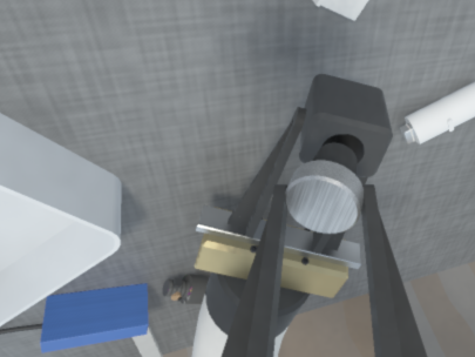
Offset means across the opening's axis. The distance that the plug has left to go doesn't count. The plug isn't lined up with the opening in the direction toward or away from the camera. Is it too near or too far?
Too near
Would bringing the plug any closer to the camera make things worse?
Yes
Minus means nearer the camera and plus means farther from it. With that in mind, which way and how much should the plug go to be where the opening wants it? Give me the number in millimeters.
+12 mm
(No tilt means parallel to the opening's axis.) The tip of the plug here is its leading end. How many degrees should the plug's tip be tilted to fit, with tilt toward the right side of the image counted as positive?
-13°
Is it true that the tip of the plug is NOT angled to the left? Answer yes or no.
yes
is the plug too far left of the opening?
yes
